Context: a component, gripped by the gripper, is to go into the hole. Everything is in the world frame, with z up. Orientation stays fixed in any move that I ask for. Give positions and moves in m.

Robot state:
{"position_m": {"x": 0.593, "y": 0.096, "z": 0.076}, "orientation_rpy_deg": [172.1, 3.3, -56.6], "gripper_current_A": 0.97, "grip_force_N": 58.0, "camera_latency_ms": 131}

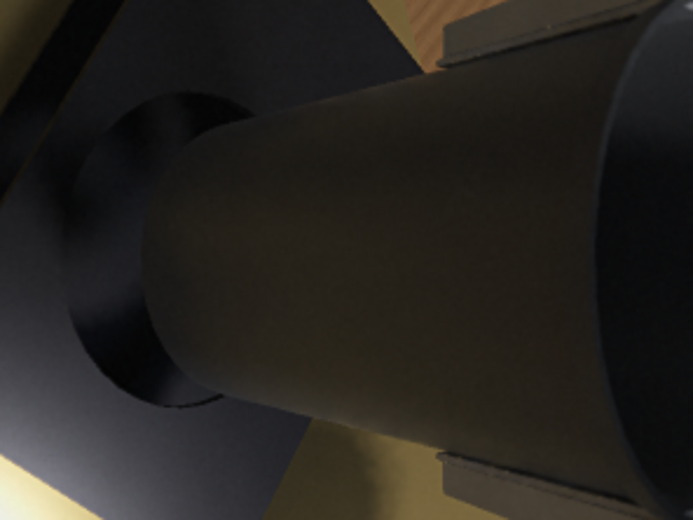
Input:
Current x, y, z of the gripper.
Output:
{"x": 0.593, "y": 0.096, "z": 0.076}
